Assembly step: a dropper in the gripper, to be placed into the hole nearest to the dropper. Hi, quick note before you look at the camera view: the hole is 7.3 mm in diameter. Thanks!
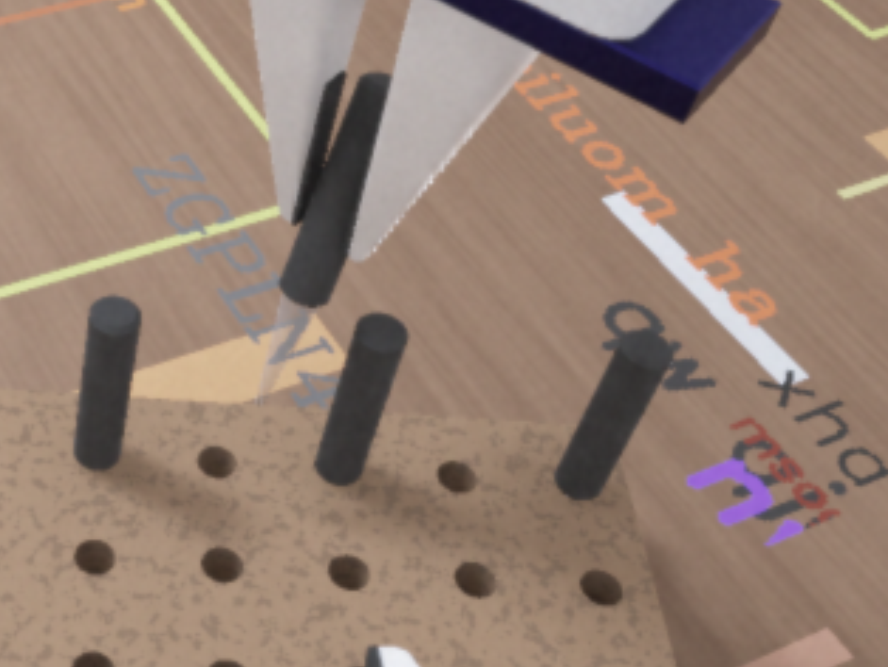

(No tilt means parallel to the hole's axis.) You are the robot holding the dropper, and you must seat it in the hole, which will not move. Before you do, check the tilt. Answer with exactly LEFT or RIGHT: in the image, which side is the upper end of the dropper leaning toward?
RIGHT
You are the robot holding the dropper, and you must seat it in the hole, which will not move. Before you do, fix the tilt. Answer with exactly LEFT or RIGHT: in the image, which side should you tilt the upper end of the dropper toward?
LEFT
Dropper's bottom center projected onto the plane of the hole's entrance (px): (239, 479)
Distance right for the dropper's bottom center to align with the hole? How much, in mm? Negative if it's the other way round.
-5
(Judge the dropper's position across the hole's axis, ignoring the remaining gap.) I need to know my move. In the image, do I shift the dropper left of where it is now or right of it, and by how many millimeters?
Left of it, 5 mm
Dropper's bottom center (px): (258, 404)
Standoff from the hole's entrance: 22 mm
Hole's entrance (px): (217, 462)
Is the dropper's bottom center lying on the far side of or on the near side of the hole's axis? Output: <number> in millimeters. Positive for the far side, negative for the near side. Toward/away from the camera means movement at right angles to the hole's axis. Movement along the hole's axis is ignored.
-2
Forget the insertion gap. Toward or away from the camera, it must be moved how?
Away from the camera
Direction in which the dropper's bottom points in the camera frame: [-0.26, 0.84, 0.48]
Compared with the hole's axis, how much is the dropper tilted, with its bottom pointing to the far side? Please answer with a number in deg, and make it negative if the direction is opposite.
-20
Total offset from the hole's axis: 5 mm
